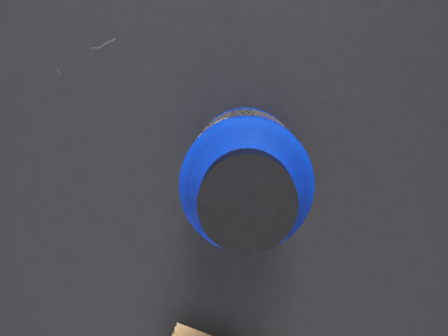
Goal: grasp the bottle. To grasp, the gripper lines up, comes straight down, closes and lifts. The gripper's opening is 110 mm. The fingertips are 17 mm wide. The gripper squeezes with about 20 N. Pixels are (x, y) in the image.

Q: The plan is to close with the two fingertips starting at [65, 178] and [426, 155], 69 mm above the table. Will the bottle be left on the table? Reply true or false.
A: false
